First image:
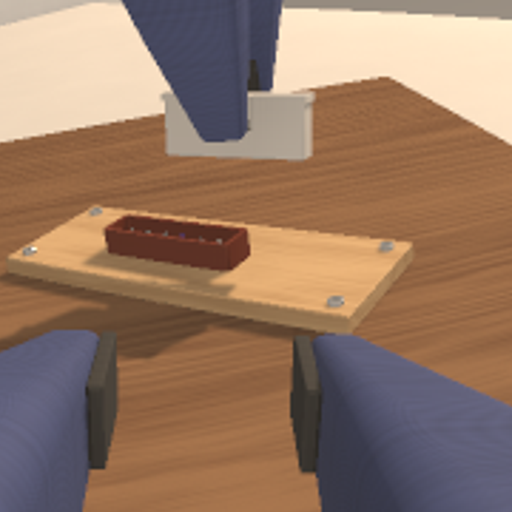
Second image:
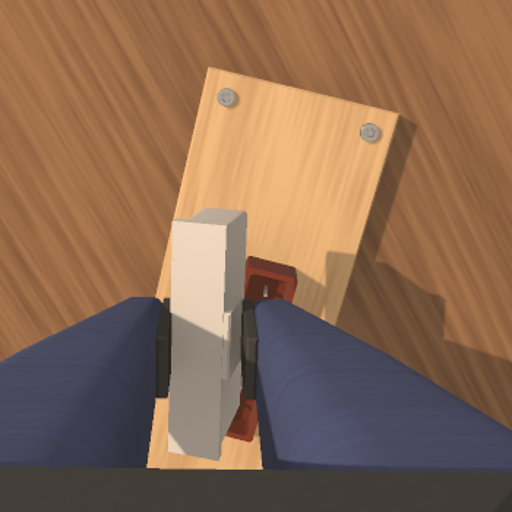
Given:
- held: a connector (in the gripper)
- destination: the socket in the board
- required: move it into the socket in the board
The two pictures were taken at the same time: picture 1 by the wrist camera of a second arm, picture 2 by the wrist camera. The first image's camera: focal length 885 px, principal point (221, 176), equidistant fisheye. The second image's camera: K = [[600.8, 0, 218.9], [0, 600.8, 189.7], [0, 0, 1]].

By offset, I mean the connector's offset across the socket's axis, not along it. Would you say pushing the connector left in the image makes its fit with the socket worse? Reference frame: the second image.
Yes
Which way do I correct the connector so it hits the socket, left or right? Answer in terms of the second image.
right
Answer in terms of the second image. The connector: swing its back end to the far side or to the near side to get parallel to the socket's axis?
Far side
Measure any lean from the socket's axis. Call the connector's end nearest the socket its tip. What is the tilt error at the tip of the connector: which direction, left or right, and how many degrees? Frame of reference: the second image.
Right, 11°
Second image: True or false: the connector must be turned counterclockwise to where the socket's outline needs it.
False
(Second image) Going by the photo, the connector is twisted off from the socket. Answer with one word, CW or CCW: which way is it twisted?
CCW
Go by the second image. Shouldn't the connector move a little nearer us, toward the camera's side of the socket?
No
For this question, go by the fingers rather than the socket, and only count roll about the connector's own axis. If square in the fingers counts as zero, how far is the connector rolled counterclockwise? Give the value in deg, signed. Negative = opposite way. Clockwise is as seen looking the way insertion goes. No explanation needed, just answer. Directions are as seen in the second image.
-1
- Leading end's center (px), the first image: (238, 155)
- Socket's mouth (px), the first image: (173, 228)
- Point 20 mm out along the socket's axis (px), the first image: (162, 161)
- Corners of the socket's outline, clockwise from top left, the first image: (108, 227), (127, 215), (242, 229), (224, 243)
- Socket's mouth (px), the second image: (249, 357)
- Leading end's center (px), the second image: (222, 308)
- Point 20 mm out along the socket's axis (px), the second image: (246, 405)
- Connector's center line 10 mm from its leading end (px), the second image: (207, 328)
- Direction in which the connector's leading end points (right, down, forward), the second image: [0.26, -0.15, 0.95]
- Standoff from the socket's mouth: 19.6 mm
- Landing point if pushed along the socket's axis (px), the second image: (228, 273)
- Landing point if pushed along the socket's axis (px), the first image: (246, 222)
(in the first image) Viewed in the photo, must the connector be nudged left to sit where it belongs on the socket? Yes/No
Yes
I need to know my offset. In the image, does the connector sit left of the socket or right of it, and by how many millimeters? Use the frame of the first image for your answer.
Right of it, 20.4 mm
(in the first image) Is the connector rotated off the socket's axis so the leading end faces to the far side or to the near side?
Near side
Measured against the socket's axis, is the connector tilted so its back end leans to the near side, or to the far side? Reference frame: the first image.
Far side
